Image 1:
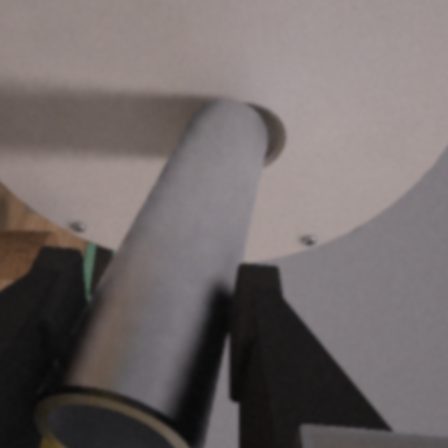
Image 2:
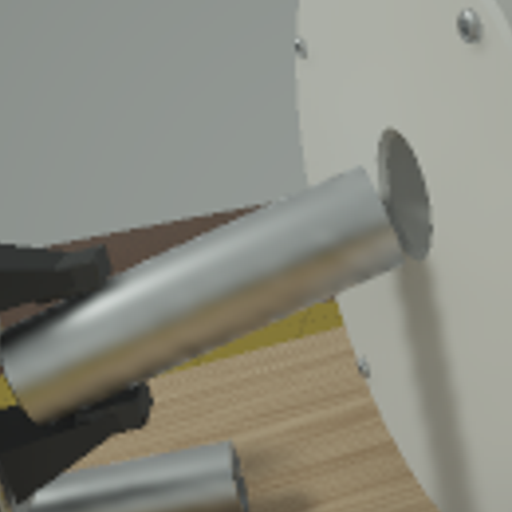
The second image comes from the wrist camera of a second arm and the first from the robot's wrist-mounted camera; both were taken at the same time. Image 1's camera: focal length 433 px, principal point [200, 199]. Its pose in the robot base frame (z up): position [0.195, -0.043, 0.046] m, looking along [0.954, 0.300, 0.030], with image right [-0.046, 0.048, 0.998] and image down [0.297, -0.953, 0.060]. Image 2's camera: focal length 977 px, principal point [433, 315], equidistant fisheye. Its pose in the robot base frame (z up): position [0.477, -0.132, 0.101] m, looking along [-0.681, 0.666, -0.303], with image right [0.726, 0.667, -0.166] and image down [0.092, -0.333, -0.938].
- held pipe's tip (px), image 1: [227, 137]
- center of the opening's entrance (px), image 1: [238, 141]
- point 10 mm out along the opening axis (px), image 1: [239, 162]
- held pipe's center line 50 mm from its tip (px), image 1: [187, 243]
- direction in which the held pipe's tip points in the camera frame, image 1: [0.22, -0.57, 0.79]
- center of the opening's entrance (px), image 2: [403, 194]
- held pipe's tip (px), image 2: [382, 214]
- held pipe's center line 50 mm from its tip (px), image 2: [183, 304]
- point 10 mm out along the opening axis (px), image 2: [361, 205]
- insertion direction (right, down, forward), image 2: [0.90, -0.27, 0.33]
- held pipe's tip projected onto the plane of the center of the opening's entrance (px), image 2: [398, 210]
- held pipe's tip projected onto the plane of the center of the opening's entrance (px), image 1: [226, 129]
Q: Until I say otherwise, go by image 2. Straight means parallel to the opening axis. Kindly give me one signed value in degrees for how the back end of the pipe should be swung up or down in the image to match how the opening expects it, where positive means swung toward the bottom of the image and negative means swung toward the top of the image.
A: -10°
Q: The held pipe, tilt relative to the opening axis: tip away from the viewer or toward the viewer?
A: toward
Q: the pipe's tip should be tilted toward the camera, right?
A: no
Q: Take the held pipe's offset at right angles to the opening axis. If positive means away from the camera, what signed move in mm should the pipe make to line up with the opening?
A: -5.4 mm
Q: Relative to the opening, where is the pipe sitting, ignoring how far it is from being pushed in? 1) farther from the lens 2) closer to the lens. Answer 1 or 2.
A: 1
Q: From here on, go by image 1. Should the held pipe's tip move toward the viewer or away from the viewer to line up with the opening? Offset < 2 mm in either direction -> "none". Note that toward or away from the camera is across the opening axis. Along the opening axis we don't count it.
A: away
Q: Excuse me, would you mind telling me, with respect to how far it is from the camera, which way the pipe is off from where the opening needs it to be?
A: Too near the camera
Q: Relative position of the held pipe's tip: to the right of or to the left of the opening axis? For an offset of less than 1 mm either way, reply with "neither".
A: left
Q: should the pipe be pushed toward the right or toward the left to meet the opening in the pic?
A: toward the right
